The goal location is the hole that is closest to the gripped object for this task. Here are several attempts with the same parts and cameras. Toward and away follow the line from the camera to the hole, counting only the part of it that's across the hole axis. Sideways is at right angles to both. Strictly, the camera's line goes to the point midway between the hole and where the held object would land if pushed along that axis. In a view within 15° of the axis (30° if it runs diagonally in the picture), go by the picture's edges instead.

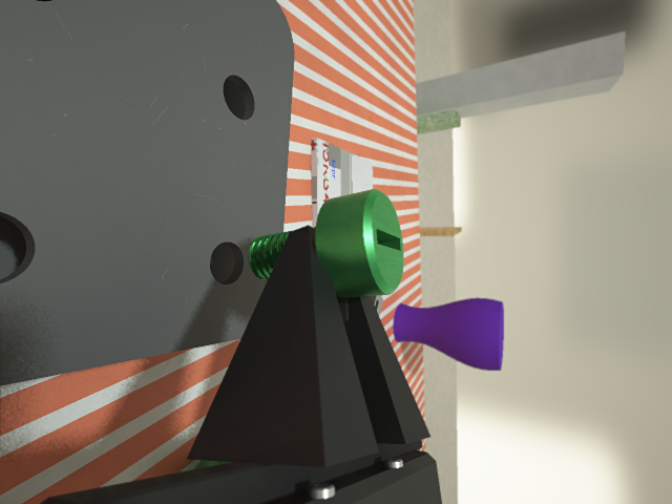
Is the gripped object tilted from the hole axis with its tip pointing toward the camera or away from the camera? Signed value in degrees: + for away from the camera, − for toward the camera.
-3
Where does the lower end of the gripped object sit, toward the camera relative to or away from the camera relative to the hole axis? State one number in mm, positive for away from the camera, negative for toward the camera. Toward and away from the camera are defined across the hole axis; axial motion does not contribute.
-1
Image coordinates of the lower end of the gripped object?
[262, 258]
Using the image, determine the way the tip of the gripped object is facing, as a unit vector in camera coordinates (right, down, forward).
[-0.88, 0.12, 0.45]
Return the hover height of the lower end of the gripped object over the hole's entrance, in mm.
19 mm

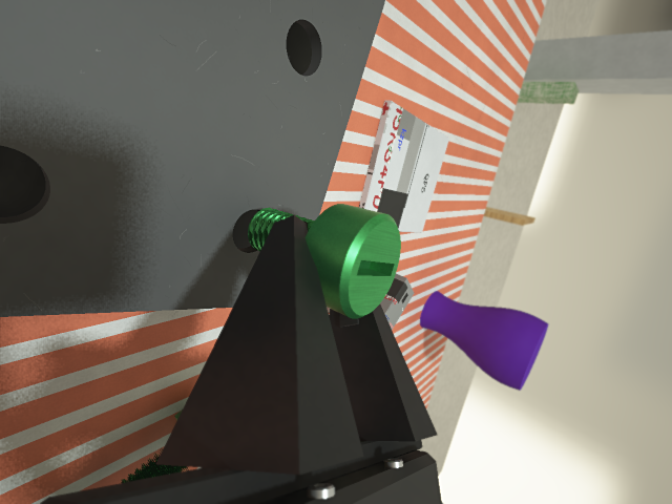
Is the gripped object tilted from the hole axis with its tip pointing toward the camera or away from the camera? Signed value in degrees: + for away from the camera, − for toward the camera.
-4
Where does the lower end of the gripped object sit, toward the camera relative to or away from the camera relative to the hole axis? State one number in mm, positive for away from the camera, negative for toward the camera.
0
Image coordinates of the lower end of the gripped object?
[264, 229]
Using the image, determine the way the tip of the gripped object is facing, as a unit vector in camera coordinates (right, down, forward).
[-0.79, -0.27, 0.55]
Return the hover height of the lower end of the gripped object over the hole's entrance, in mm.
5 mm

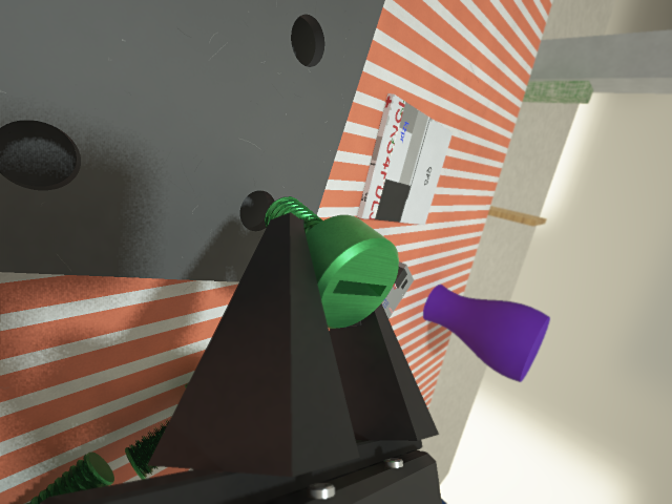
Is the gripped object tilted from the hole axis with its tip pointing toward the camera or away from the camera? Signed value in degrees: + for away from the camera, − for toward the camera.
3
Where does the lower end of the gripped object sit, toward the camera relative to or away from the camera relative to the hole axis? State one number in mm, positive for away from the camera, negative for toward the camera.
1
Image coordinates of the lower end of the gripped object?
[283, 215]
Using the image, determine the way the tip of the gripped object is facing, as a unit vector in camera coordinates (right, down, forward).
[-0.57, -0.51, 0.65]
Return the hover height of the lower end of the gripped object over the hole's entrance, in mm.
14 mm

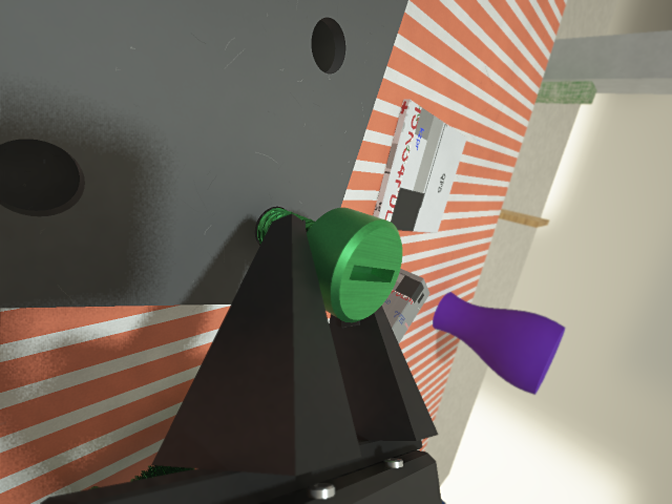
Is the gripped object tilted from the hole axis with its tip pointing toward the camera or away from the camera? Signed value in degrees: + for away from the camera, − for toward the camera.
0
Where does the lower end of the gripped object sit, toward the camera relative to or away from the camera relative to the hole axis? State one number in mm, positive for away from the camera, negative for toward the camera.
0
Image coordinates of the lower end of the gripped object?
[274, 228]
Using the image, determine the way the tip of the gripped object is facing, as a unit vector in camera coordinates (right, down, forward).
[-0.71, -0.32, 0.63]
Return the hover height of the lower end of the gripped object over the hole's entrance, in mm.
0 mm

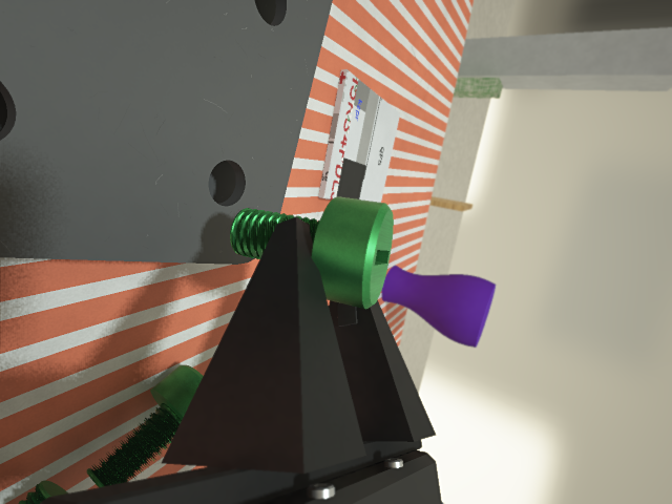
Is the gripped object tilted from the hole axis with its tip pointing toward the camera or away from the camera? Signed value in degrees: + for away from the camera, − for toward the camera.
-12
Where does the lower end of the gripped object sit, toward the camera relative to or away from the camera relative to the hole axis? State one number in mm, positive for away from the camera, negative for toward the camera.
-3
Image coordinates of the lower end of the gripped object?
[243, 231]
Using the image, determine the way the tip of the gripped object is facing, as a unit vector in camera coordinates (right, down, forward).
[-0.94, -0.18, 0.30]
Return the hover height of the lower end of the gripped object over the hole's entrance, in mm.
17 mm

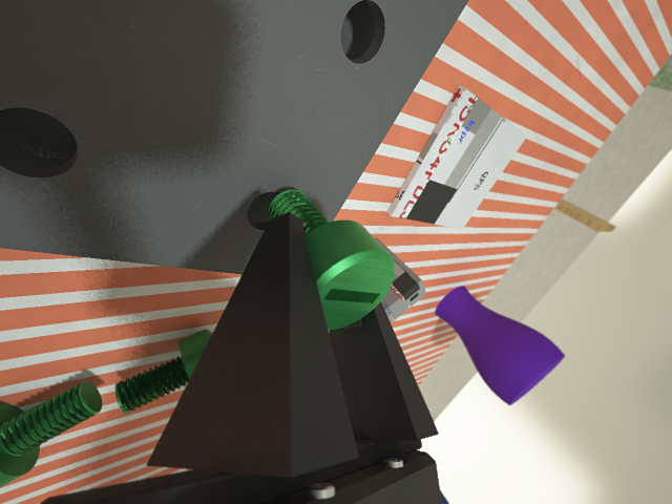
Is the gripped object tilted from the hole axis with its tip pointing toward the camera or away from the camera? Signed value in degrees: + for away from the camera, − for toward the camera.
-1
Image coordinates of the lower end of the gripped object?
[287, 207]
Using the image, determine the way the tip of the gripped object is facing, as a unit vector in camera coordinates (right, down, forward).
[-0.49, -0.62, 0.61]
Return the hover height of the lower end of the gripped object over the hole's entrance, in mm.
4 mm

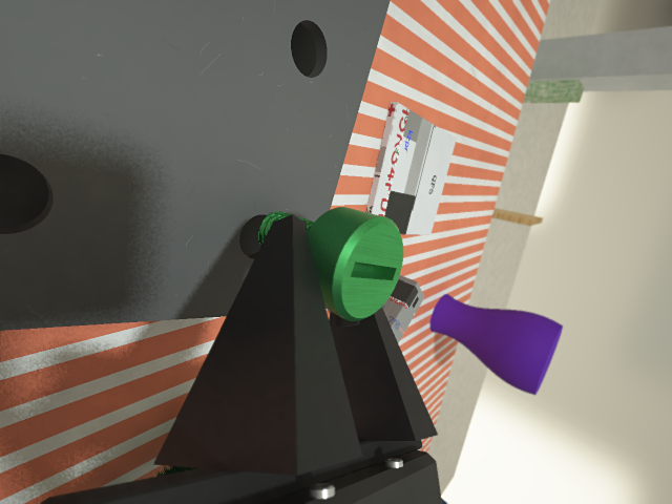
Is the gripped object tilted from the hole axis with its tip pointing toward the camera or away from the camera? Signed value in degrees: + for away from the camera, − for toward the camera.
1
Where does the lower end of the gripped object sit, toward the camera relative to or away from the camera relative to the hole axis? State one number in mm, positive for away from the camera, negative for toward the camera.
5
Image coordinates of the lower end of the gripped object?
[275, 232]
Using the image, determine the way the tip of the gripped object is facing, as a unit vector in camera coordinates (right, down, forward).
[-0.71, -0.28, 0.64]
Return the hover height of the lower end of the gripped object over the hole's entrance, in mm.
0 mm

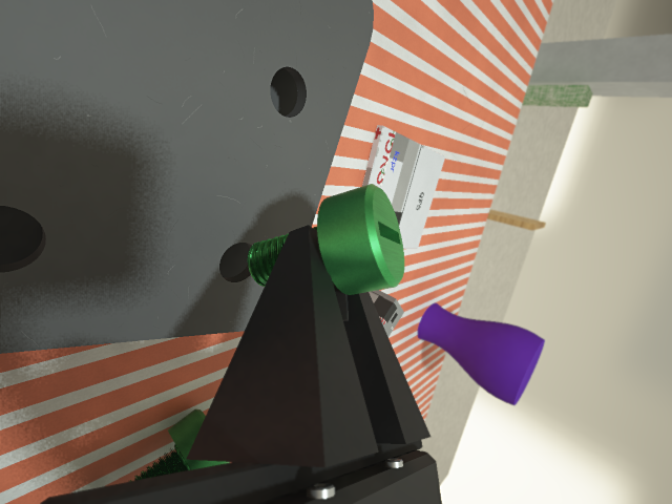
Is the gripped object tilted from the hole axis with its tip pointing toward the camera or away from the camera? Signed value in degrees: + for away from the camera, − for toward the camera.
-1
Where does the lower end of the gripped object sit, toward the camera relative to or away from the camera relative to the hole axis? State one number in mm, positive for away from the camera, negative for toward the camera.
-4
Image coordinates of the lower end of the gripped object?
[261, 264]
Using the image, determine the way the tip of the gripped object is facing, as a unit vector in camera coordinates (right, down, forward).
[-0.89, 0.21, 0.41]
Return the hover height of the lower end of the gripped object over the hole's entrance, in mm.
16 mm
